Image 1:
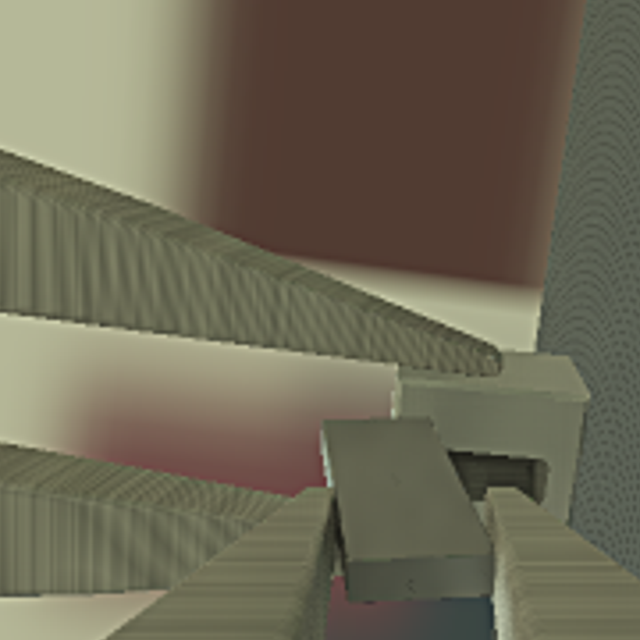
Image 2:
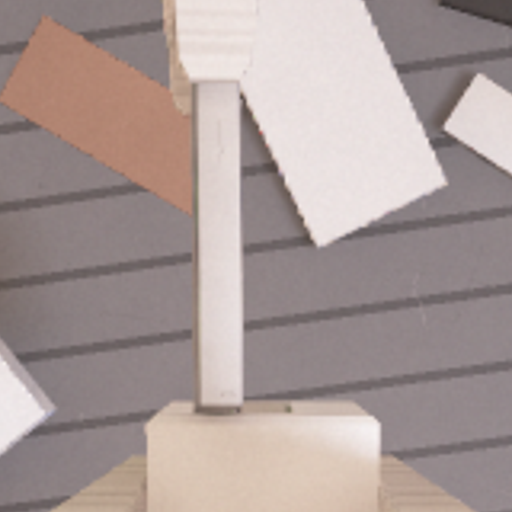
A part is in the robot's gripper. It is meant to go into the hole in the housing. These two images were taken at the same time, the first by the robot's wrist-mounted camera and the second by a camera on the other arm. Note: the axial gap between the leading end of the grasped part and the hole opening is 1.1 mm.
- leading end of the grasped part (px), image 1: (376, 434)
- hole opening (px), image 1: (484, 478)
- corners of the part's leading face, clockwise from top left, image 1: (321, 420), (430, 416), (430, 448), (321, 452)
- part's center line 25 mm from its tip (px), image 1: (392, 484)
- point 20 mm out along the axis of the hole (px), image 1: (492, 521)
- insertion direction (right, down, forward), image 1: [0.01, -0.33, 0.94]
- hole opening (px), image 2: (263, 408)
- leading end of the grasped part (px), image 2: (217, 408)
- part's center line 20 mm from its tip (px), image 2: (215, 246)
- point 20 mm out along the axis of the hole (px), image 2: (263, 261)
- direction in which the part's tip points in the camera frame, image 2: [0.01, 1.00, -0.01]
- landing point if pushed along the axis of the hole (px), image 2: (217, 418)
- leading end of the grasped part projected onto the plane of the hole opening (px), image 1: (376, 432)
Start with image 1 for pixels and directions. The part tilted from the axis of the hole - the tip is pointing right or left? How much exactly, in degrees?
left, 7°
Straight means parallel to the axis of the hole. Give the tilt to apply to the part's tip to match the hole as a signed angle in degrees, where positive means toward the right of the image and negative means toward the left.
+7°
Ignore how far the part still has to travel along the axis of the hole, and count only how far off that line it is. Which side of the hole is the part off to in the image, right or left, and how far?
Left, 16.6 mm
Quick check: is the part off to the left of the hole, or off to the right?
It's off to the left.
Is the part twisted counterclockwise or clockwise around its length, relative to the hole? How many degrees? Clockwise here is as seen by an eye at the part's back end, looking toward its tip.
counterclockwise, 6°
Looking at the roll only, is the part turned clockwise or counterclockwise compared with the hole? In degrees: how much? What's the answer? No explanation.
counterclockwise, 6°
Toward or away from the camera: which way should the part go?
Away from the camera
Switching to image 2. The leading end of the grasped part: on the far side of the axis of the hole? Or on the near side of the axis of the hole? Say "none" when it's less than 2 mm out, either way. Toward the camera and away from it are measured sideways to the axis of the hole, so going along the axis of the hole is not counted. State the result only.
near side
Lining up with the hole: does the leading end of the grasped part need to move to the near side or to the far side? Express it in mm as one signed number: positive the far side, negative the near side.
+17.6
